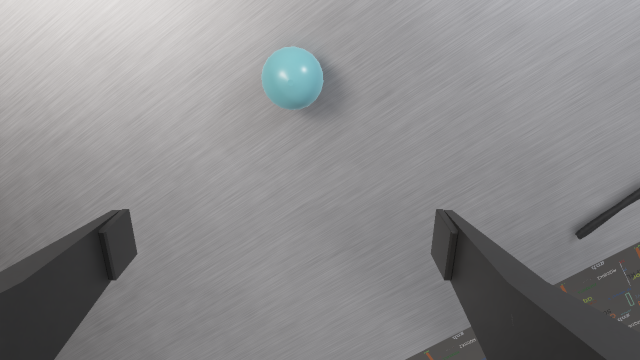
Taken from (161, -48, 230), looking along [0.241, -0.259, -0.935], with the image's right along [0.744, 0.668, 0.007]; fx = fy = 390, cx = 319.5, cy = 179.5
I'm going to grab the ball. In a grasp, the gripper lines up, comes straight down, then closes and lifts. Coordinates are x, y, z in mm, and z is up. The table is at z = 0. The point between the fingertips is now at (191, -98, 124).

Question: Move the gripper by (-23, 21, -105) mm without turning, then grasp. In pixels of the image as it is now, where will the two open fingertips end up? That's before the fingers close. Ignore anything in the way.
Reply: (206, 83) and (378, 84)

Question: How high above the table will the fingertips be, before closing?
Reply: 19 mm

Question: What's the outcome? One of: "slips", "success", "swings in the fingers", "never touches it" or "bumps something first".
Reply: success
